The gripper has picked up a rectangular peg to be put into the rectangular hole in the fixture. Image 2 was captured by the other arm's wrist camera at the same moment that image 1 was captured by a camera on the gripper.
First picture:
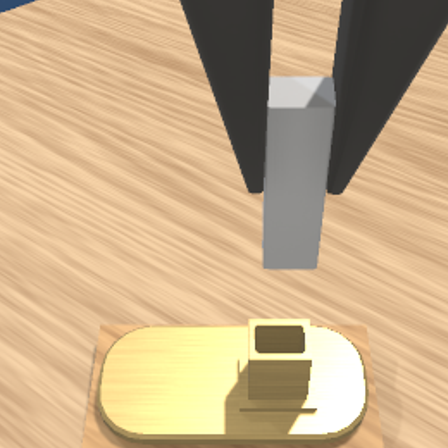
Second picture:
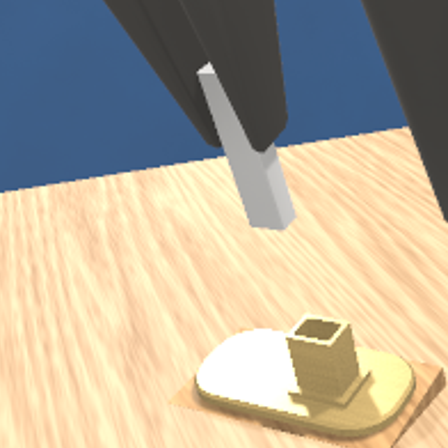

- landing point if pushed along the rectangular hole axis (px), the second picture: [303, 345]
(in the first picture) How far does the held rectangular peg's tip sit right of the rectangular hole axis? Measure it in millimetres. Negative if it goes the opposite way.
1
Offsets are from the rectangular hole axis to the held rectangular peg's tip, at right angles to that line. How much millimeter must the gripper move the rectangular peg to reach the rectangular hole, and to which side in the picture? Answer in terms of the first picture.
1 mm to the left
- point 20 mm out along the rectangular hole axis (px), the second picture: [302, 262]
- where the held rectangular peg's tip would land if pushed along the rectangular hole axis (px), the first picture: [281, 367]
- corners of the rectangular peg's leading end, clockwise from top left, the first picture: [262, 240], [315, 240], [317, 269], [262, 269]
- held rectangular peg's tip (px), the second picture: [273, 221]
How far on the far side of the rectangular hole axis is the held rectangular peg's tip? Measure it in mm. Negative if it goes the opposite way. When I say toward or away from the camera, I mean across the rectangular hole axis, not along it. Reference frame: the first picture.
-7
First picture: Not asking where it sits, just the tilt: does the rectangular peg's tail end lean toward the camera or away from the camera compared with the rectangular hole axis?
toward
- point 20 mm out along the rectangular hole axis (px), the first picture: [283, 279]
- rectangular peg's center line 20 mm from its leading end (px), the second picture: [248, 145]
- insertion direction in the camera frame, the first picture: [0.00, 0.72, 0.69]
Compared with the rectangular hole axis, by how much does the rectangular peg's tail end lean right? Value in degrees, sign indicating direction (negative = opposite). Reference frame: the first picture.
0
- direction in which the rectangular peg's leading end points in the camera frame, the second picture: [0.16, 0.82, 0.55]
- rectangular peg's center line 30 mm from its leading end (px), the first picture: [297, 136]
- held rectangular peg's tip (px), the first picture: [289, 254]
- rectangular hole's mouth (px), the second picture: [317, 329]
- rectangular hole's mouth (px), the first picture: [279, 338]
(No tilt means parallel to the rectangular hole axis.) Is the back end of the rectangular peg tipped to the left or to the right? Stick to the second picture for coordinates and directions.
left
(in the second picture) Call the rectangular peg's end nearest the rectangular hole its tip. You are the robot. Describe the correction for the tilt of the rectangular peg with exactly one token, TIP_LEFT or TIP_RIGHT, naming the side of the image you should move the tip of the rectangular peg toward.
TIP_LEFT
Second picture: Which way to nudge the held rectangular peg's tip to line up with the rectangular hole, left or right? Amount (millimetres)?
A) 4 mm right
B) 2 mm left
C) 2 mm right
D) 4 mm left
A
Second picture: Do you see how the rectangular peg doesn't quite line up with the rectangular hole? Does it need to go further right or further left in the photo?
It needs to go further right.
